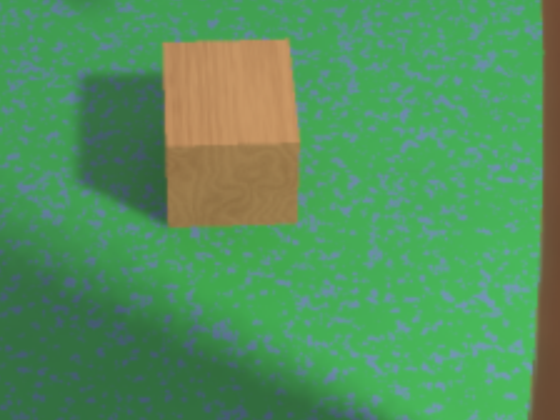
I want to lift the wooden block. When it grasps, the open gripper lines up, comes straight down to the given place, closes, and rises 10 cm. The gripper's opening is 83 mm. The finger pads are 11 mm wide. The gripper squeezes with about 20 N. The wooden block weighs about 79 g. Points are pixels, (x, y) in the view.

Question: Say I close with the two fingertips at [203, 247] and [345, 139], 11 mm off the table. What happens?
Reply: It slips out as the fingers close.
